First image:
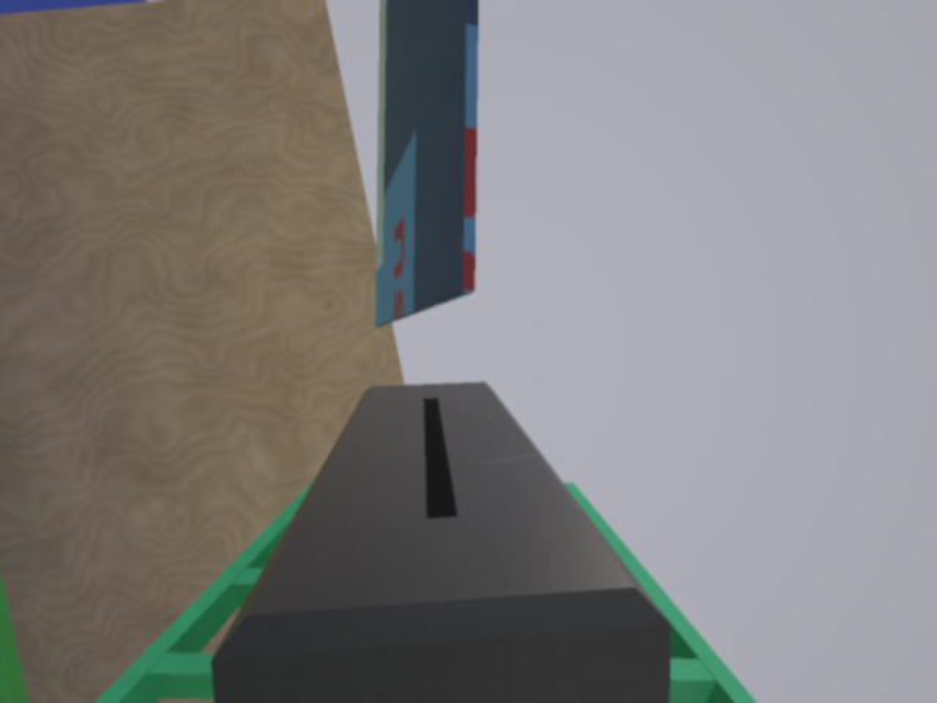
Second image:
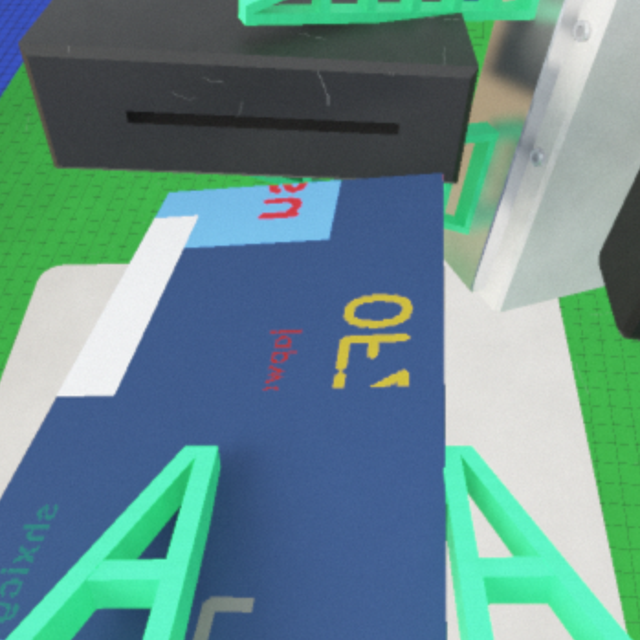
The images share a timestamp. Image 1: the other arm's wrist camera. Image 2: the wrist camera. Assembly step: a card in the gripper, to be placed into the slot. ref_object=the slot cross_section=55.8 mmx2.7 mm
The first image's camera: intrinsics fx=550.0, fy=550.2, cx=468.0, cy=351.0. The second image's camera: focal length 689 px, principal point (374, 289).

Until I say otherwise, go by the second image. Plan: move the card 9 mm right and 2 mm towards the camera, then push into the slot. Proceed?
No. That move goes the wrong way. Tilt the card's rear end 7° right and 2° away from the camera, pivoting on its tip. Twist it 11° clockwise, as seen from its rear end. Shift the card 9 mm left and 2 mm towards the camera. Then slide it straight in.

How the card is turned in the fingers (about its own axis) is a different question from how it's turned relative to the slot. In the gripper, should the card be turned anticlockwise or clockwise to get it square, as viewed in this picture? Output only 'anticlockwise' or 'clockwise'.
clockwise

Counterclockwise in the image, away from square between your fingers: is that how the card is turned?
Yes
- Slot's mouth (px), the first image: (434, 436)
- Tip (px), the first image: (405, 316)
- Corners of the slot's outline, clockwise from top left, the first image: (423, 398), (438, 397), (457, 516), (426, 518)
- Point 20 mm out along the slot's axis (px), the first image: (429, 290)
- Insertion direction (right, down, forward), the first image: [0.03, 0.99, 0.11]
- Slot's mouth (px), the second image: (264, 123)
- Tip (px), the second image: (303, 184)
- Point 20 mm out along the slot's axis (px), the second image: (256, 178)
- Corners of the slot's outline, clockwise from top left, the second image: (125, 111), (399, 123), (398, 135), (127, 123)
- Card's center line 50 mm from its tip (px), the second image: (248, 376)
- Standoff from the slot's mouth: 17 mm
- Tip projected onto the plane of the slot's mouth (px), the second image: (306, 138)
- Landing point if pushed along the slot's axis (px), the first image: (410, 455)

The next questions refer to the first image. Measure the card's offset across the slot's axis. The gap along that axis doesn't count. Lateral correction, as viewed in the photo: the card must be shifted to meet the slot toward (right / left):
Right
